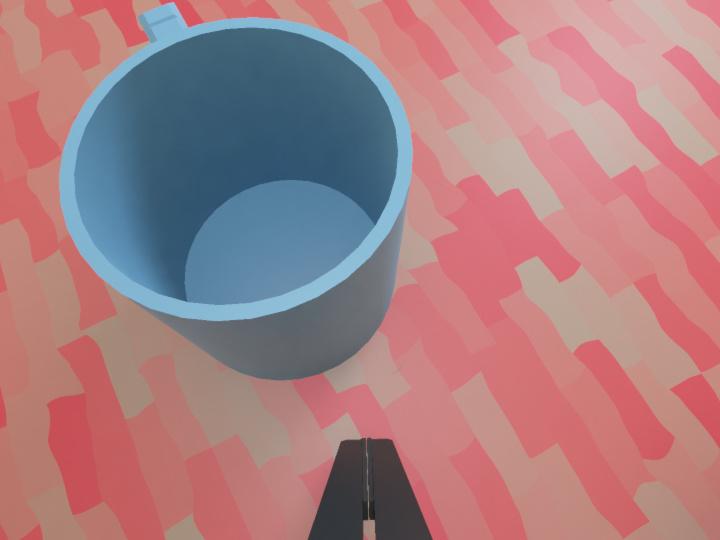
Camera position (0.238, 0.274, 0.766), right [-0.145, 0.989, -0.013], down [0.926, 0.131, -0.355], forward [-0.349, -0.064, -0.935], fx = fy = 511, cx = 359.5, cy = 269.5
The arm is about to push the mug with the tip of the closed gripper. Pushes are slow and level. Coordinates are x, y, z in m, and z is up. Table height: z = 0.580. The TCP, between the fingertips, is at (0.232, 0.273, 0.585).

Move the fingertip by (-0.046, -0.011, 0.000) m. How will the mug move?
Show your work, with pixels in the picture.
The push goes from (366, 446) to (353, 311).
In the picture, it goes mostly up.
The center of mass is at (264, 220). Projected to the push's height, it's at (278, 254).
The push's line passes right of the center of mass.
Pushing up, right of the center of mass, turns it counterclockwise.
Answer: It slides, and turns counterclockwise by about 10° (seen from above).

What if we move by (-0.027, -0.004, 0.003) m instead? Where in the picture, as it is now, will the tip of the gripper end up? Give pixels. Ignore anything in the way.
(366, 362)

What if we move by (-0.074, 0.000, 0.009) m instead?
(394, 236)
